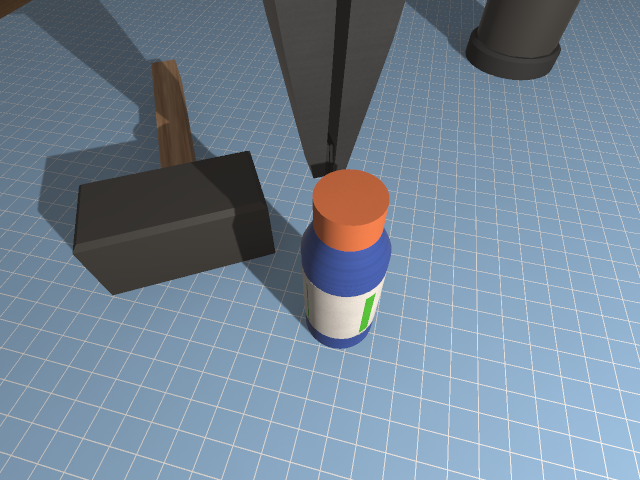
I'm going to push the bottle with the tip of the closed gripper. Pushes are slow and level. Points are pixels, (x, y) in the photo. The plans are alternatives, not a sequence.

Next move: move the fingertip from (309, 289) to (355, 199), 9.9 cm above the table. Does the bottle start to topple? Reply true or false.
true

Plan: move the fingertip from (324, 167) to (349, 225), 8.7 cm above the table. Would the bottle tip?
Yes.
